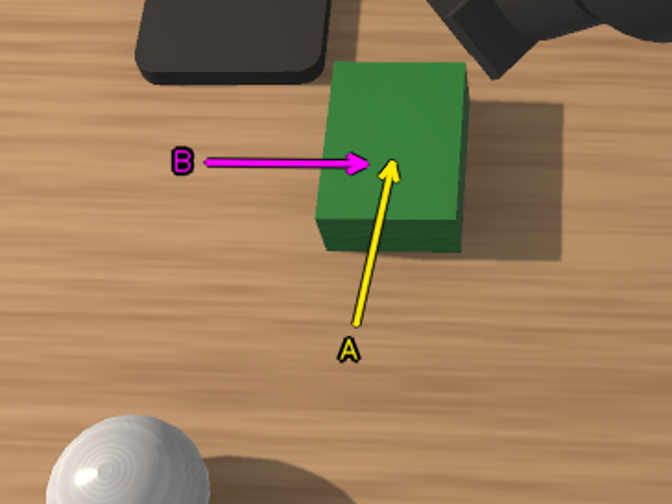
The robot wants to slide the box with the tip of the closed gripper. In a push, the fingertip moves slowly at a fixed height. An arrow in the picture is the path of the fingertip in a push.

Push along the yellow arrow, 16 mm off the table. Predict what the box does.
It slides along with almost no turn.
